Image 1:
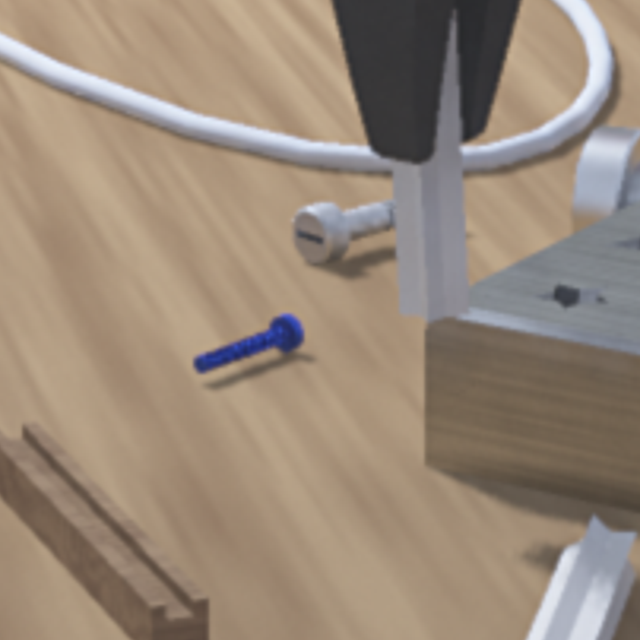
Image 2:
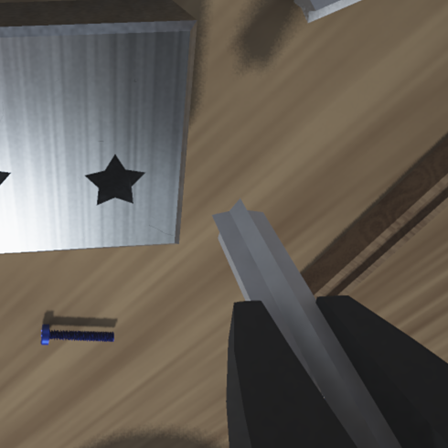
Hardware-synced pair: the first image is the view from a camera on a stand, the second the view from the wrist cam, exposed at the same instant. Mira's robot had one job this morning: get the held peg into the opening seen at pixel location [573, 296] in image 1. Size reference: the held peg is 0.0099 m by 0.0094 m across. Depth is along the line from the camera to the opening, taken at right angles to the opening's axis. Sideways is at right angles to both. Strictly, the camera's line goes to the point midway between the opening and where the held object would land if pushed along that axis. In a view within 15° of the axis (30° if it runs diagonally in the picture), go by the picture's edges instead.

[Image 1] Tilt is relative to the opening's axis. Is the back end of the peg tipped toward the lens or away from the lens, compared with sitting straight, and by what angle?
Away from the lens, 2°
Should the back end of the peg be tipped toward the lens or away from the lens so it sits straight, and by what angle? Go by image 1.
Toward the lens, 2°
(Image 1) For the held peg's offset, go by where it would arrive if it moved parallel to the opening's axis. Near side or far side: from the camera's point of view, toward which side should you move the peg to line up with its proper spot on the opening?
Far side
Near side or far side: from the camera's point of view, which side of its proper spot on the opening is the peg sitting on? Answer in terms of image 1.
Near side
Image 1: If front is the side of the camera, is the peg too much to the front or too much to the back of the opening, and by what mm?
Too much to the front, 15.4 mm.
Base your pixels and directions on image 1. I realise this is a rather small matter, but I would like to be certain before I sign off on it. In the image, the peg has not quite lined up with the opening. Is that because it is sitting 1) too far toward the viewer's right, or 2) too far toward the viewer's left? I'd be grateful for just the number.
2
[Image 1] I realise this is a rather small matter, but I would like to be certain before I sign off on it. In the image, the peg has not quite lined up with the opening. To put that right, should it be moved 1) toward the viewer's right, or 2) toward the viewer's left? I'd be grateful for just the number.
1
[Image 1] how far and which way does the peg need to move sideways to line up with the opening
18.8 mm right
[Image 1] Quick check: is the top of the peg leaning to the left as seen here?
Yes.
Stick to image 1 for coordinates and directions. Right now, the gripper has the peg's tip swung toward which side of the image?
Right
